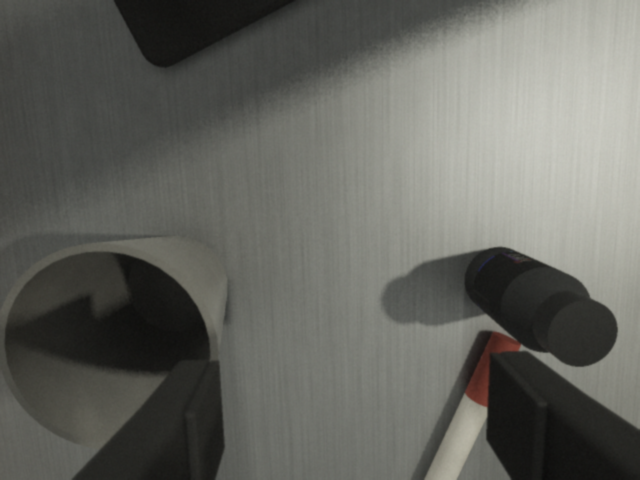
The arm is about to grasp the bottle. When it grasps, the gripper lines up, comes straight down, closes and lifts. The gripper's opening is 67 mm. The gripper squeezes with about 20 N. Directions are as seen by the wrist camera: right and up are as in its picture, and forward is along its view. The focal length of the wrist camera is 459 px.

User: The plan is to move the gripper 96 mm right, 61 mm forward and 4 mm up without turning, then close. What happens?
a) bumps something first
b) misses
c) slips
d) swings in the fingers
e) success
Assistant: b

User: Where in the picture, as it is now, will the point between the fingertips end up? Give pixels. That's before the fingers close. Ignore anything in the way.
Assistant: [591, 335]

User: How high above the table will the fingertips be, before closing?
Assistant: 89 mm

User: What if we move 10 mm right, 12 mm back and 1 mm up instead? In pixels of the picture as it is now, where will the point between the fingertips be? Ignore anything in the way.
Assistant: [403, 415]

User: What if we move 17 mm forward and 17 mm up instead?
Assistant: [351, 320]
